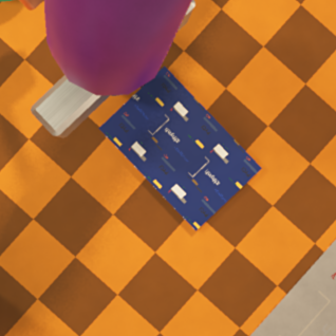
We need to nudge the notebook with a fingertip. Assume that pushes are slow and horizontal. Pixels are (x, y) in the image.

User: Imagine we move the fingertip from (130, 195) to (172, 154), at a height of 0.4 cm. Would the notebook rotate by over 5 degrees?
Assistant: No.
